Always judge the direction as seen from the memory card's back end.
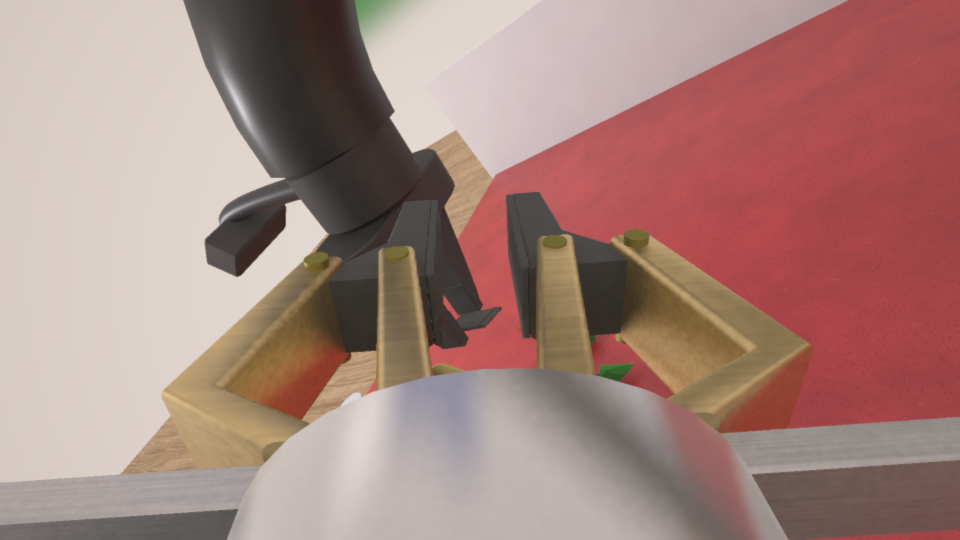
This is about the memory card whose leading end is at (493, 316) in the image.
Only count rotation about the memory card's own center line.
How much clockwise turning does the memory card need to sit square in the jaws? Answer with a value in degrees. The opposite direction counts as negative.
17
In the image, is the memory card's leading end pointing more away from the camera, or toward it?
Toward
